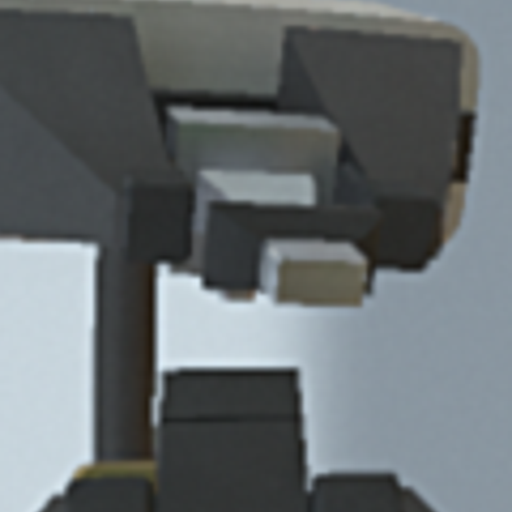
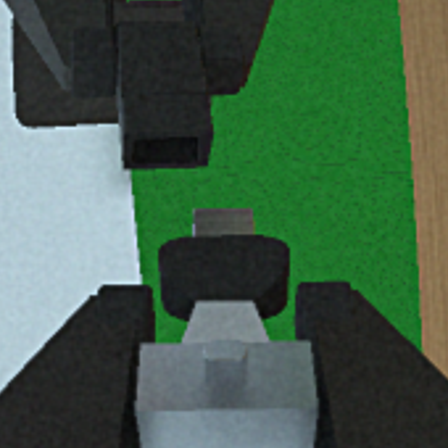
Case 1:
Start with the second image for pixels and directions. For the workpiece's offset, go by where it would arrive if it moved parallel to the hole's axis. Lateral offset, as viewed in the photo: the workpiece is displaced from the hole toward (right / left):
Right

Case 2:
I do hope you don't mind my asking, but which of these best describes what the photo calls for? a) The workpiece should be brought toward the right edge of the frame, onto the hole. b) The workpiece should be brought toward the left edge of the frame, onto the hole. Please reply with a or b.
b

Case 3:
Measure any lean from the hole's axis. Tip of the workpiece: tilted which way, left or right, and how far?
6° to the right

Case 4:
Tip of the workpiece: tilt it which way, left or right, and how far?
6° to the left

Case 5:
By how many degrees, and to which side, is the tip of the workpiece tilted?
6° to the right

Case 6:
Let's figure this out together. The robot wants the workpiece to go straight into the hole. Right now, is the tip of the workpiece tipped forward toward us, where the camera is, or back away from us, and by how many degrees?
Back away from us, 19 degrees.

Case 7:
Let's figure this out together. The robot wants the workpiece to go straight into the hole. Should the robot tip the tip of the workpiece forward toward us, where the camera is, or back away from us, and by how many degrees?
Forward toward us, 19 degrees.

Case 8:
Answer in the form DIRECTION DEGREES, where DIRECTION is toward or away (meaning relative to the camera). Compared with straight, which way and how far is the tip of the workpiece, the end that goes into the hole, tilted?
away 19

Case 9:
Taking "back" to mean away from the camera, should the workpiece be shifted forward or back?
forward

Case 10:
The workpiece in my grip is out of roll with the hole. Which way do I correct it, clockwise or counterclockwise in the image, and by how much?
Clockwise, by 7°.

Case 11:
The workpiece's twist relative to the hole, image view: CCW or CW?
CCW

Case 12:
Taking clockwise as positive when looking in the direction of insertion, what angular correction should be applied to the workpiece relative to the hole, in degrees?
7°
